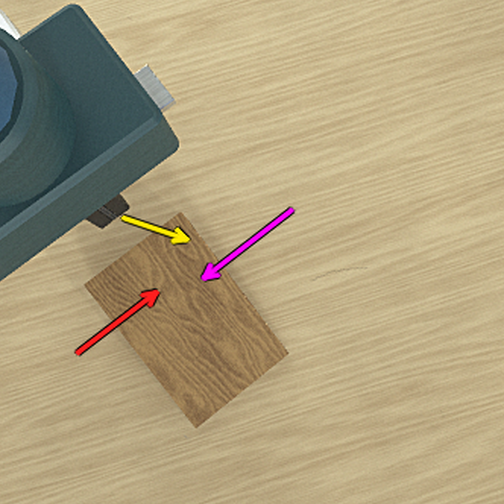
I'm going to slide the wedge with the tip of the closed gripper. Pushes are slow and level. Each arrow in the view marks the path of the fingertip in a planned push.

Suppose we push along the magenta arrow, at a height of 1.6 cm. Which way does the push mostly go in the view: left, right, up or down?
left

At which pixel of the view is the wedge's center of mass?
(176, 301)

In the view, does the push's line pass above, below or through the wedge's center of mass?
Through it

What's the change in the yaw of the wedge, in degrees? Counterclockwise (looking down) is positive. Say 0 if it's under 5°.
0
